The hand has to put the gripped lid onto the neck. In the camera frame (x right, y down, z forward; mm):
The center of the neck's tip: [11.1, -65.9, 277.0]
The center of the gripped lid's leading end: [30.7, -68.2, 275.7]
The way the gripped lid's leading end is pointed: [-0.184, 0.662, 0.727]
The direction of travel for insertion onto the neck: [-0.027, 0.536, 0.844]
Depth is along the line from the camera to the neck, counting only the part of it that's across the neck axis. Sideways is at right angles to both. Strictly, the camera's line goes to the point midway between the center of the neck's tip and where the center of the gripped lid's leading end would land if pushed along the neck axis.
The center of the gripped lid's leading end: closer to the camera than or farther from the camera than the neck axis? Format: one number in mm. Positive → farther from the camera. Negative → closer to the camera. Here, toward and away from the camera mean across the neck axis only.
4
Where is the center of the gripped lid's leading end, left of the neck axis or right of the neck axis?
right
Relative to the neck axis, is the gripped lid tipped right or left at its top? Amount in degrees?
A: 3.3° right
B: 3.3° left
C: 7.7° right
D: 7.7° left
C
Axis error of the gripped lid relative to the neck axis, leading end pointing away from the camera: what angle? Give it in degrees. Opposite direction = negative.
-10.9
